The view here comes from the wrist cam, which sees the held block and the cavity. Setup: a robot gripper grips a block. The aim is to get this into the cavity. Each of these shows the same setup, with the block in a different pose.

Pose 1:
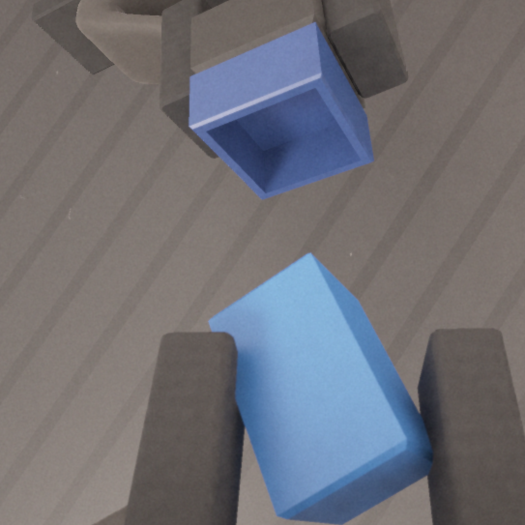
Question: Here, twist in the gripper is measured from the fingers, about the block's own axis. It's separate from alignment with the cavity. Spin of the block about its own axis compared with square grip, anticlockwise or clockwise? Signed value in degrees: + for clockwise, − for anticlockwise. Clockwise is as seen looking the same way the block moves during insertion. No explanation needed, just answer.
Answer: -26
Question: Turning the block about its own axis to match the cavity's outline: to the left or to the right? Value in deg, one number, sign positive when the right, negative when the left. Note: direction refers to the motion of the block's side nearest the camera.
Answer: 0
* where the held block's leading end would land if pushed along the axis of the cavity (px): [277, 161]
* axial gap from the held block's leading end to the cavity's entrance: 27.2 mm

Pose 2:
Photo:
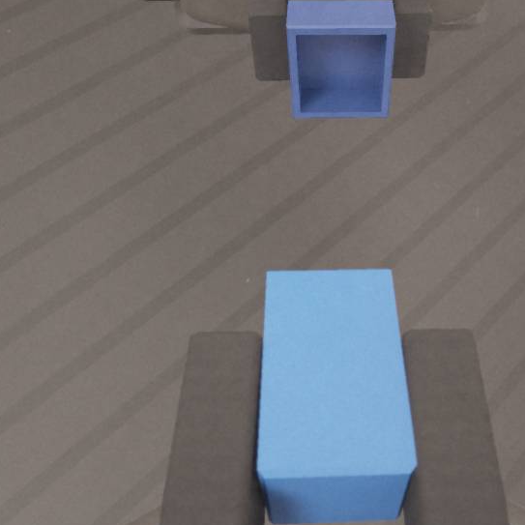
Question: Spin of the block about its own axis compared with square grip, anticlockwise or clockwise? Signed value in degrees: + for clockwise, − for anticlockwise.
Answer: 1
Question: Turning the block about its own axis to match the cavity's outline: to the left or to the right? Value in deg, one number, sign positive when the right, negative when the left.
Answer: -1
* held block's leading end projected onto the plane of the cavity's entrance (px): [326, 70]
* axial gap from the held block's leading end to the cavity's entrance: 63.1 mm

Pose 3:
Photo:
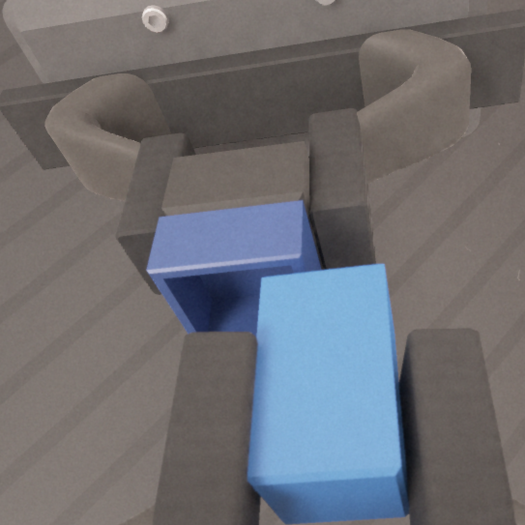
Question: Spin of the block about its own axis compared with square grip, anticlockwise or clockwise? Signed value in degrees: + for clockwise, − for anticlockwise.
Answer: -9
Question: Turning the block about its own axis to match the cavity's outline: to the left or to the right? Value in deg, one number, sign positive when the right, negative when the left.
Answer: 1
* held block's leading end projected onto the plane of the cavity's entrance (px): [332, 296]
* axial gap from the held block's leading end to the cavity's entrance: 1.2 mm
